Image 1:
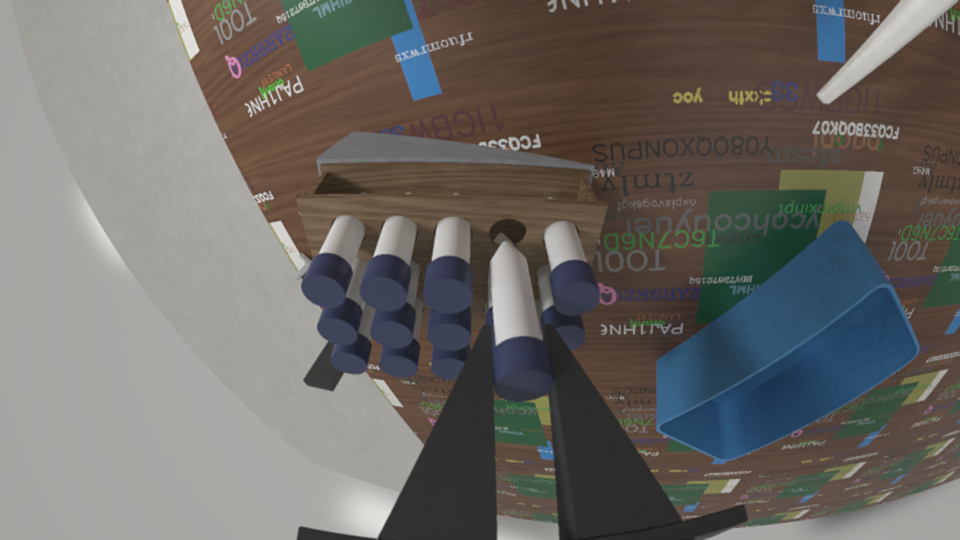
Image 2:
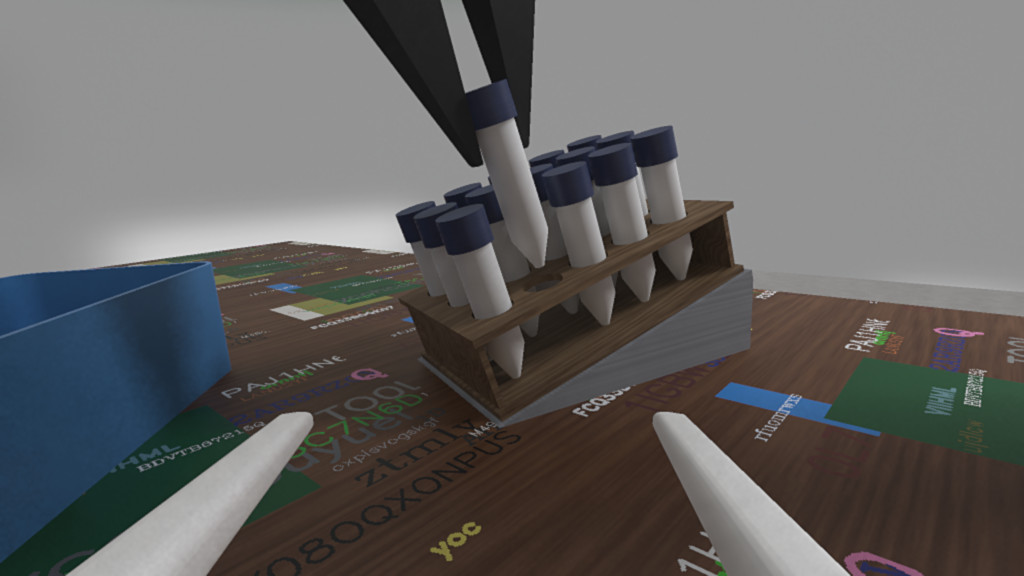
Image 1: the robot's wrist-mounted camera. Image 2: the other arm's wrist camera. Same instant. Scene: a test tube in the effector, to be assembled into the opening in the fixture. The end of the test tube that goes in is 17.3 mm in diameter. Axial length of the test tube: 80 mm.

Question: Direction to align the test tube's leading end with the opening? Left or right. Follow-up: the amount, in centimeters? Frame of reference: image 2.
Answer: Left, 0.1 cm
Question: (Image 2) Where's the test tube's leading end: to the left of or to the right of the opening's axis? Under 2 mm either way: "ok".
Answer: ok
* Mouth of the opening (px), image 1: (507, 234)
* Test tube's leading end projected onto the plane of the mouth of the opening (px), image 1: (504, 235)
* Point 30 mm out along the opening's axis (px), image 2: (523, 221)
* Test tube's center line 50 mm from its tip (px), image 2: (505, 160)
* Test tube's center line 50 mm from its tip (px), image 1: (515, 321)
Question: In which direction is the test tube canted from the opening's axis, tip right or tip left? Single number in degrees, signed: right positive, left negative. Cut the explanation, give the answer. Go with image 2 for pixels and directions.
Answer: 1
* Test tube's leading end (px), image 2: (539, 265)
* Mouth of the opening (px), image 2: (542, 282)
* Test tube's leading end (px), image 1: (505, 244)
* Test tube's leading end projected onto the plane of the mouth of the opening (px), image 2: (544, 281)
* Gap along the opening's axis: 0.8 cm
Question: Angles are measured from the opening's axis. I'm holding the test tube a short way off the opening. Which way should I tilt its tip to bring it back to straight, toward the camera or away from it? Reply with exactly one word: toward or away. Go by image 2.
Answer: toward
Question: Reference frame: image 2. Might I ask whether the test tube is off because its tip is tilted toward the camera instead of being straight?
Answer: No
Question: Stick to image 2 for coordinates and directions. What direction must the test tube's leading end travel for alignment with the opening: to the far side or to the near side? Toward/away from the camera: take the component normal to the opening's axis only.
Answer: Near side
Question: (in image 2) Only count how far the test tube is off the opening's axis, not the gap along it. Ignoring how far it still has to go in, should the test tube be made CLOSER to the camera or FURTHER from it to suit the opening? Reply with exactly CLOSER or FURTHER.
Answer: CLOSER
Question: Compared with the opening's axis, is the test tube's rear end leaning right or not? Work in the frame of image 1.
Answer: Yes
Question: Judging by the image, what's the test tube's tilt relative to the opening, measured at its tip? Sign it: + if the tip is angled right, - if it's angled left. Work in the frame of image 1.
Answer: -2°
